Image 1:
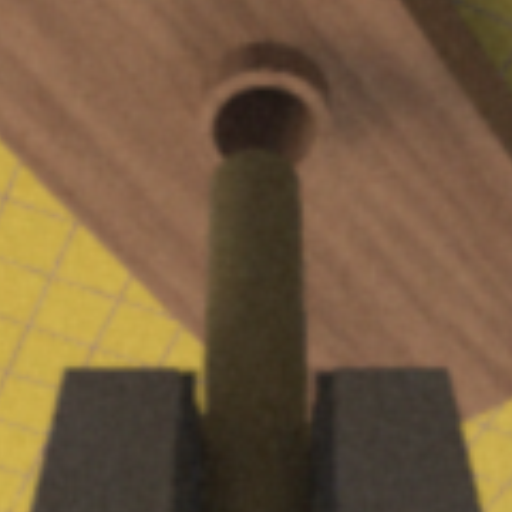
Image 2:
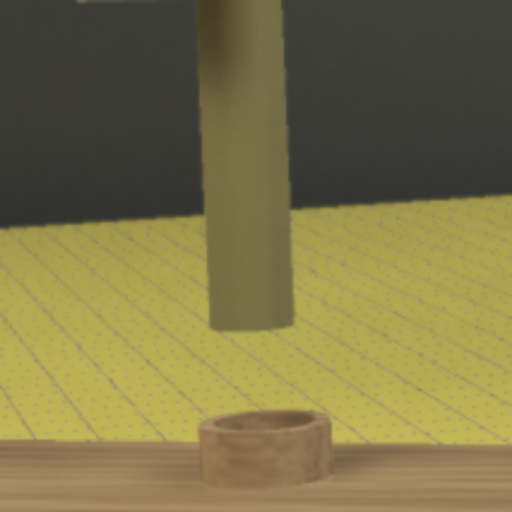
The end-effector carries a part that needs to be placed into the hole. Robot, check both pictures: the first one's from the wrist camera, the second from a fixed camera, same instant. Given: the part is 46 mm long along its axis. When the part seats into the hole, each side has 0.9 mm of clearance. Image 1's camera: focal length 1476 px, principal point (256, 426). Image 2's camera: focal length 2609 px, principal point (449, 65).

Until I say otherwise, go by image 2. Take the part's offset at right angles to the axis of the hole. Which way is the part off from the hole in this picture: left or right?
left
